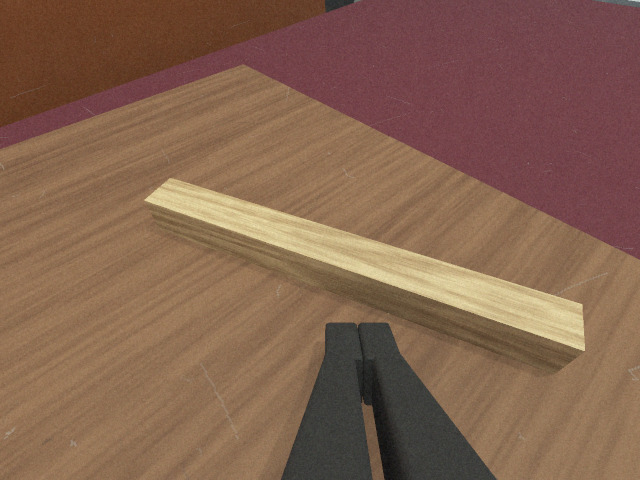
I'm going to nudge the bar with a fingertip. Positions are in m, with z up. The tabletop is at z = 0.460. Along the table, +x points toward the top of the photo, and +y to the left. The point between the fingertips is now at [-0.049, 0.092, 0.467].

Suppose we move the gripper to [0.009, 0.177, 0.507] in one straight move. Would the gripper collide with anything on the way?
No.

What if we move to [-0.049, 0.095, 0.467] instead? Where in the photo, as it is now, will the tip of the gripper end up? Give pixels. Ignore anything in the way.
[347, 342]

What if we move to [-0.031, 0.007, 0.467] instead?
[568, 295]

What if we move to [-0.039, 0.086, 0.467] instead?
[368, 317]

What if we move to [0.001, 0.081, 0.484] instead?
[374, 212]

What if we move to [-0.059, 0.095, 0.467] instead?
[347, 369]
